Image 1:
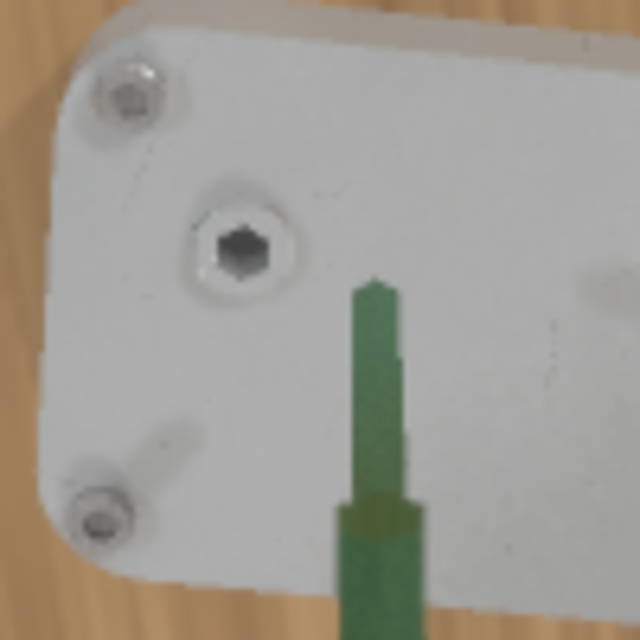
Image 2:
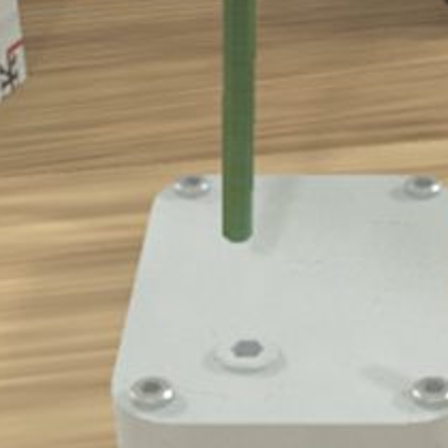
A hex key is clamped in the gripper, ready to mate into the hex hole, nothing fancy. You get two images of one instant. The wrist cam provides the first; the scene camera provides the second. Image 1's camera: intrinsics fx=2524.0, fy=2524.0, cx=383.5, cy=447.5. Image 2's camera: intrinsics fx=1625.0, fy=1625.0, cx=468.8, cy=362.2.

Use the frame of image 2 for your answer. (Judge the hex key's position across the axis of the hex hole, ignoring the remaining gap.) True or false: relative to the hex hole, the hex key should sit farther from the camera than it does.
False

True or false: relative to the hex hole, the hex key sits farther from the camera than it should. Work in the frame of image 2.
True

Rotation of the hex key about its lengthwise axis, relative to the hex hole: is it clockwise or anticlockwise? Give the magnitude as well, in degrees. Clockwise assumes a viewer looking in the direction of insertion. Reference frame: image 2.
Hard to tell from this view: probably between 11.0° clockwise and 18.0° anticlockwise. A closer look or another angle would help.

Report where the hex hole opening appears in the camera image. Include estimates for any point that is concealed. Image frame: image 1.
(242, 253)

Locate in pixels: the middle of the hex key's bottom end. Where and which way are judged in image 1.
(374, 302)

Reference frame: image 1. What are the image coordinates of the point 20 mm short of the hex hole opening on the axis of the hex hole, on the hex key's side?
(231, 354)

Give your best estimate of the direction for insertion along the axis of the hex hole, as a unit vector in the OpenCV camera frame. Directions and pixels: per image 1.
[-0.01, -0.42, 0.91]

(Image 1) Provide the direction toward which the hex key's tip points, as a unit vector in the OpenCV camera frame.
[-0.01, -0.47, 0.88]

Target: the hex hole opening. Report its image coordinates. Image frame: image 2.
(246, 349)

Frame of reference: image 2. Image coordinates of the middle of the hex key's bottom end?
(237, 237)

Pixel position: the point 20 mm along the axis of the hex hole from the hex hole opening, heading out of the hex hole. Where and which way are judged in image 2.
(239, 214)

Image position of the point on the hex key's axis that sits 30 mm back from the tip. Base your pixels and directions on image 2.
(239, 22)

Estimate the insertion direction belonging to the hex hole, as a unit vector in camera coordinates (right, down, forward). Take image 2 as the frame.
[-0.03, 0.83, 0.56]

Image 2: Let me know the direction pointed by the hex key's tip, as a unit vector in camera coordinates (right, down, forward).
[-0.09, 0.83, 0.55]

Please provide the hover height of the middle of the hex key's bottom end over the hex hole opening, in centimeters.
1.12 cm

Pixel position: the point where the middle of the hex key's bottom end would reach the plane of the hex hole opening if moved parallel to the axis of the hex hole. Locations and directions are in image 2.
(241, 308)

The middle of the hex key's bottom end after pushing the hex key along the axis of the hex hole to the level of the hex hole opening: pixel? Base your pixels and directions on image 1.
(373, 249)

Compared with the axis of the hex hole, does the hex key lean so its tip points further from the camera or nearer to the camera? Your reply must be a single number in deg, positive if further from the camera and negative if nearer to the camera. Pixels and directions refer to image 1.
-3.2
